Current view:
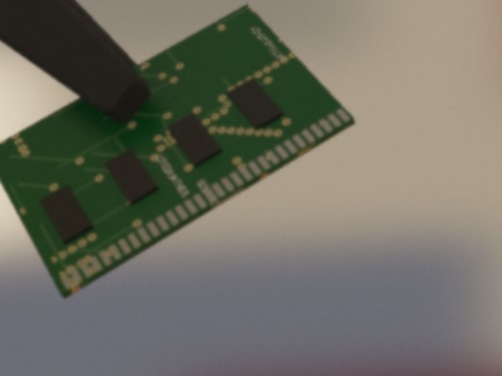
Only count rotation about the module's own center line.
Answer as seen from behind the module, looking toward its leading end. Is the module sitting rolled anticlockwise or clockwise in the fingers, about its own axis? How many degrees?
anticlockwise, 19°
